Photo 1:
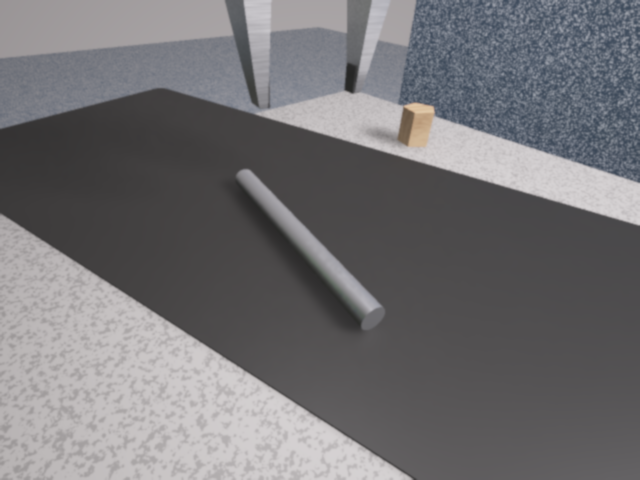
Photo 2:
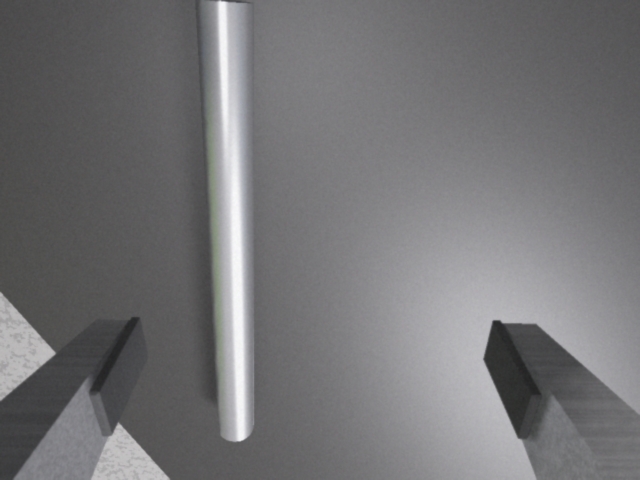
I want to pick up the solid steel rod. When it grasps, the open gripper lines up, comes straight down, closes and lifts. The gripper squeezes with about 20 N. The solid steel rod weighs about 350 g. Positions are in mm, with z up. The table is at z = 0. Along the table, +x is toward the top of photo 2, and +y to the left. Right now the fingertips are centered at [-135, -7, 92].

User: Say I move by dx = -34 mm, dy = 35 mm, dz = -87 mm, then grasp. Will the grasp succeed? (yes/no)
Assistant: yes
